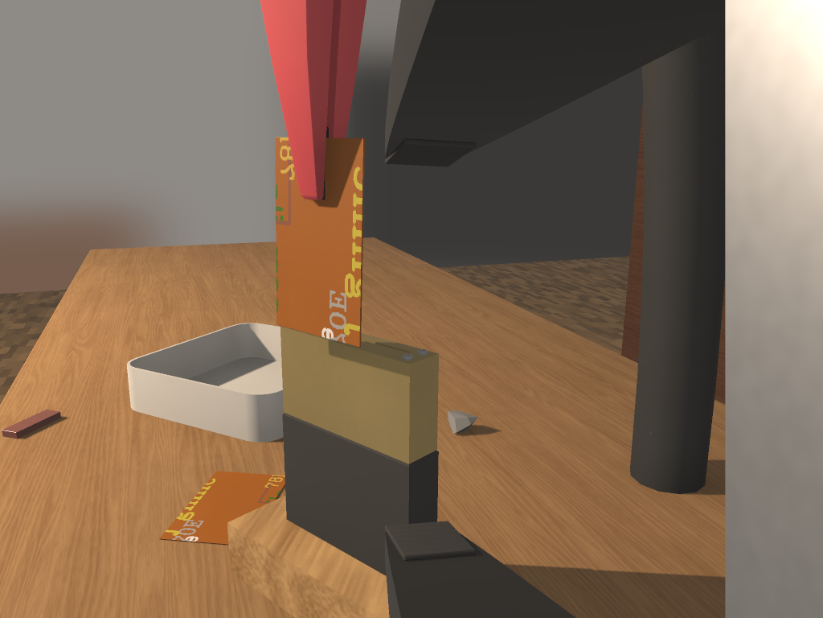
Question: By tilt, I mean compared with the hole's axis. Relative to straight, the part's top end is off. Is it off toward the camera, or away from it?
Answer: away
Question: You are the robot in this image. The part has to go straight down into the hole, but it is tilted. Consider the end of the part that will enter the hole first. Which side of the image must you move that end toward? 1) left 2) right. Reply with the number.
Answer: 2
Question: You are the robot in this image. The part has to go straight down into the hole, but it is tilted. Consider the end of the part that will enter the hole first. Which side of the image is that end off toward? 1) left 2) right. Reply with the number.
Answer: 1
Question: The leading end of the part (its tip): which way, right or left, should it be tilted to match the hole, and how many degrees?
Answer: Right, 2°
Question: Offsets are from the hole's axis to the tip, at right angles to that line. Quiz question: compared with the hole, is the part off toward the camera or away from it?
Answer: Toward it
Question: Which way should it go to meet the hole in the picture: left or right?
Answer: Right
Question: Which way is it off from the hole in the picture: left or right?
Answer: Left
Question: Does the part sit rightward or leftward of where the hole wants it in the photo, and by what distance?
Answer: Leftward, 22.7 mm
